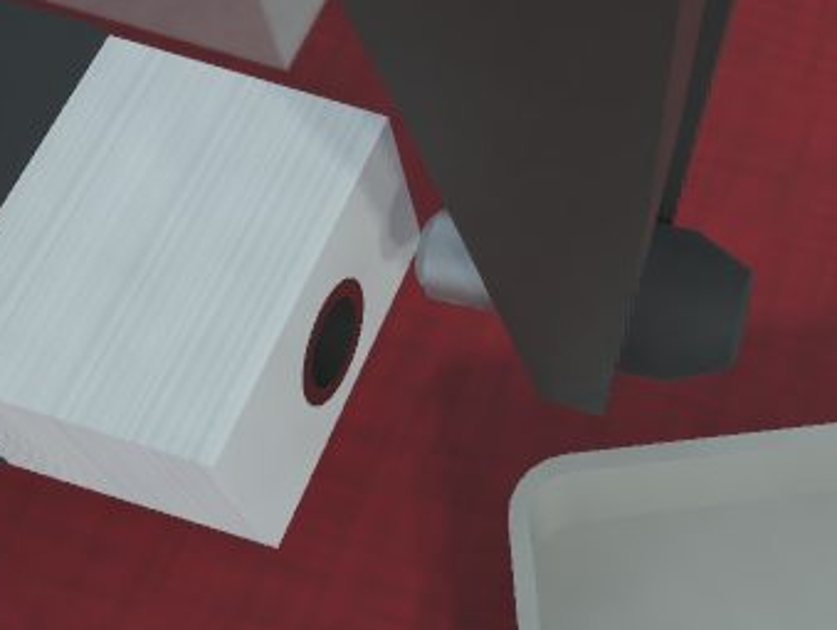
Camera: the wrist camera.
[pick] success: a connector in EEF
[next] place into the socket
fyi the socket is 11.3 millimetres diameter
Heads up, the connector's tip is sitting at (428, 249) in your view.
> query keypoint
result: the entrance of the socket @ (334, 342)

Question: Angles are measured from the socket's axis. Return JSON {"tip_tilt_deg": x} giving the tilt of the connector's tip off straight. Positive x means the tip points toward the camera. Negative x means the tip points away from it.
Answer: {"tip_tilt_deg": -2}
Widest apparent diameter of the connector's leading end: 65 px
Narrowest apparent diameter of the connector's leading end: 22 px
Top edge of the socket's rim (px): (347, 296)
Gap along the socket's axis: 7.9 mm
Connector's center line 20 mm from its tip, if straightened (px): (592, 298)
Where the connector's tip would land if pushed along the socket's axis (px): (364, 230)
